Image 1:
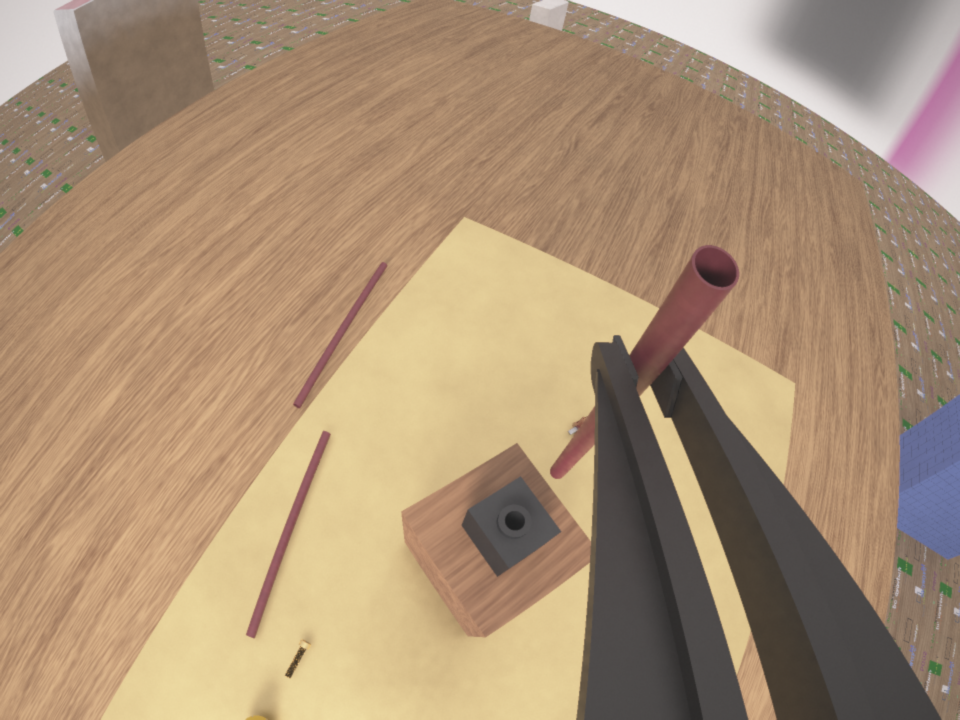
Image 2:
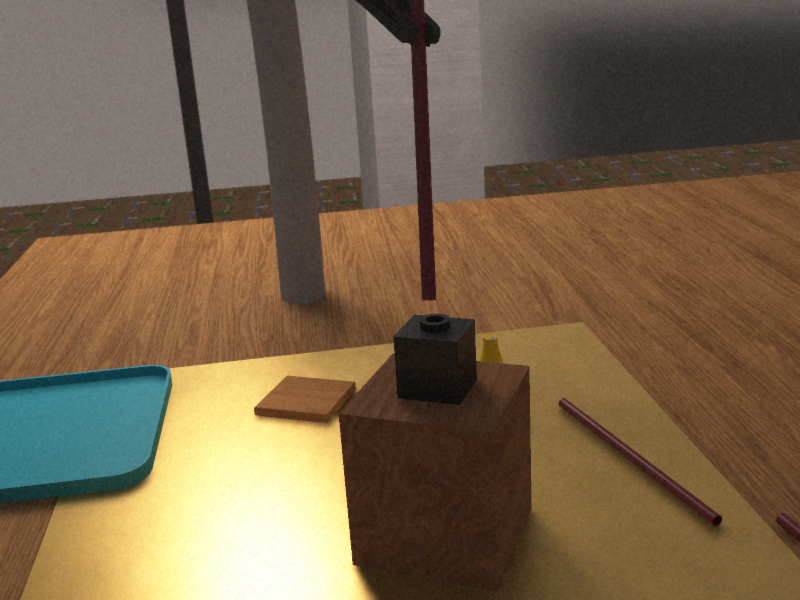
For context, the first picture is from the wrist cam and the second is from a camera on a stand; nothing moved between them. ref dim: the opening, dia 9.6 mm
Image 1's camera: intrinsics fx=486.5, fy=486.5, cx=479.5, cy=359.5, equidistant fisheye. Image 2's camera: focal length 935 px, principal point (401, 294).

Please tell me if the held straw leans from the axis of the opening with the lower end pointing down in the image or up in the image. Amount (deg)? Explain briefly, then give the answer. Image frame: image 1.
Lower end at (557, 471)
50 mm back along its center line: (576, 449)
If it were straight, that would be at (594, 425)
The difference has a component of 23.1 px down in the image
At about 2.6 px/mm, that's 23.1 / 2.6 = 8.9 mm
Its rear end leans asin(8.9 / 50) = 10° that way, so its lower end points up in the image
Answer: up, 10°
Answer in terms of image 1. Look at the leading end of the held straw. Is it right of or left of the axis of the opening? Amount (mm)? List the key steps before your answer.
Lower end at (557, 471), opening at (514, 520)
Gap along the axis ≈ 19.8 mm
Pushed straight in, it lands at (546, 484)
Its miss has a component of 33.2 px right
Scale that way ≈ 2.06 px/mm
Offset = 33.2 / 2.06 = 16.1 mm
Answer: right, 16.1 mm
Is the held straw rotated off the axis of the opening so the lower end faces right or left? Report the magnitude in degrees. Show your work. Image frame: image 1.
Lower end at (557, 471)
50 mm back along its center line: (576, 449)
If it were straight, that would be at (594, 425)
The difference has a component of 19.0 px left
At about 2.66 px/mm, that's 19.0 / 2.66 = 7.1 mm
Its rear end leans asin(7.1 / 50) = 8° that way, so its lower end points right
Answer: right, 8°
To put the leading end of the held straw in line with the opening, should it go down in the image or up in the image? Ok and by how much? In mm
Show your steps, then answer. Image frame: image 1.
Lower end at (557, 471), opening at (514, 520)
Gap along the axis ≈ 19.8 mm
Pushed straight in, it lands at (546, 484)
Its miss has a component of 36.4 px up in the image
Scale that way ≈ 2.01 px/mm
Offset = 36.4 / 2.01 = 18.1 mm
Answer: down, 18.1 mm
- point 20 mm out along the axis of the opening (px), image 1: (523, 510)
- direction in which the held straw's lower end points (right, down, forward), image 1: [0.02, 0.37, 0.93]
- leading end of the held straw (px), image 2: (429, 299)
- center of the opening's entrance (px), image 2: (434, 319)
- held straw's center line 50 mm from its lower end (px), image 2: (424, 196)
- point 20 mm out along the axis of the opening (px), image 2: (432, 282)
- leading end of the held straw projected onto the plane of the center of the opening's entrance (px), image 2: (431, 337)
